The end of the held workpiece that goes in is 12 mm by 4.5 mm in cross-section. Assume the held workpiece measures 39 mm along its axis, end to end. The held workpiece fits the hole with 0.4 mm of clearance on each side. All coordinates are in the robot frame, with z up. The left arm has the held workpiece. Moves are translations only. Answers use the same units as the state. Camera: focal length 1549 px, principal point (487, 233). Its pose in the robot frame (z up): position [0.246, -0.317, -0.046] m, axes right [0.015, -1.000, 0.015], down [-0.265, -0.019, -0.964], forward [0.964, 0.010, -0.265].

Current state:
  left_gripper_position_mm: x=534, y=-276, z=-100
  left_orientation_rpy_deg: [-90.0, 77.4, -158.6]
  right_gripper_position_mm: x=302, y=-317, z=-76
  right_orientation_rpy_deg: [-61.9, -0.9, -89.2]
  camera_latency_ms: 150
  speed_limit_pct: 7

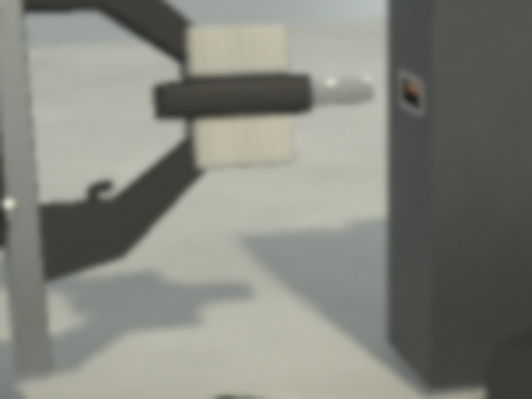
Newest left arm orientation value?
[-90.0, 77.4, -158.6]
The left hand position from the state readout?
x=534, y=-276, z=-100
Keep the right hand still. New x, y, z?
x=302, y=-317, z=-76
